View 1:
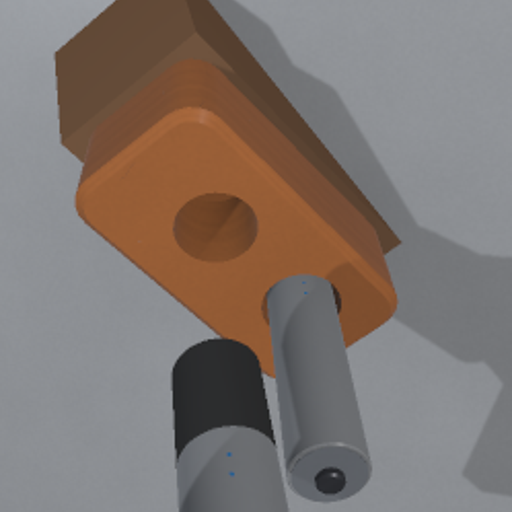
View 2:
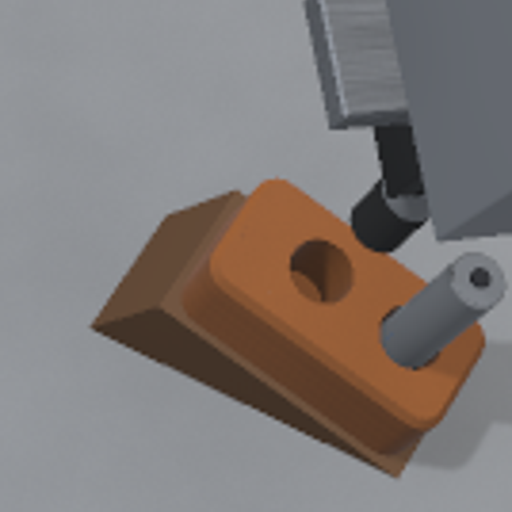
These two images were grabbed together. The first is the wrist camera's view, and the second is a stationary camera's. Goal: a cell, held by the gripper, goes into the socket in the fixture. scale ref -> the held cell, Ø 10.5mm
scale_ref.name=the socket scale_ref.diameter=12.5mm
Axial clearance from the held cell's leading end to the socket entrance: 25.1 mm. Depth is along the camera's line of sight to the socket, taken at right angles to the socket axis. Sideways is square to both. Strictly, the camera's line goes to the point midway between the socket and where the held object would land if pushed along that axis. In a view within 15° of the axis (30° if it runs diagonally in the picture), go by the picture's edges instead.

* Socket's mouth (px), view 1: (215, 228)
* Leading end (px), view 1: (216, 371)
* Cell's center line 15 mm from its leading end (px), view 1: (230, 484)
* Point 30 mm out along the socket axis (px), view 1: (220, 396)
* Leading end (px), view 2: (376, 226)
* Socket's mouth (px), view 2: (321, 271)
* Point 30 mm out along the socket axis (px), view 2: (387, 207)
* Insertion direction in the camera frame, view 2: [-0.32, 0.27, 0.91]
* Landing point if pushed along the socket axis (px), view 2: (322, 279)
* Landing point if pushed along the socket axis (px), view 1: (213, 236)
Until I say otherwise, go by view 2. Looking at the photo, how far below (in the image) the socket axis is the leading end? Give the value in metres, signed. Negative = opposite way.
0.001
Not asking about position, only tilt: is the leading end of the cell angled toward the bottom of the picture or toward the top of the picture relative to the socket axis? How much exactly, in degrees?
0°
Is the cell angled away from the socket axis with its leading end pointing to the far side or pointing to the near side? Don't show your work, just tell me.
Near side
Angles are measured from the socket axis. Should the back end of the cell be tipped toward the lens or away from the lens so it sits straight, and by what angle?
Toward the lens, 5°
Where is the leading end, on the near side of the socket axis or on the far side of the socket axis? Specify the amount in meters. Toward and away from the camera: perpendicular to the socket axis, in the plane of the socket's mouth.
Near side, 0.001 m
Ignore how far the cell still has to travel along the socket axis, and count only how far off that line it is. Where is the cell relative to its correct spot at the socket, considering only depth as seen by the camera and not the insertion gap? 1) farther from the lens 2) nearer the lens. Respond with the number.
2
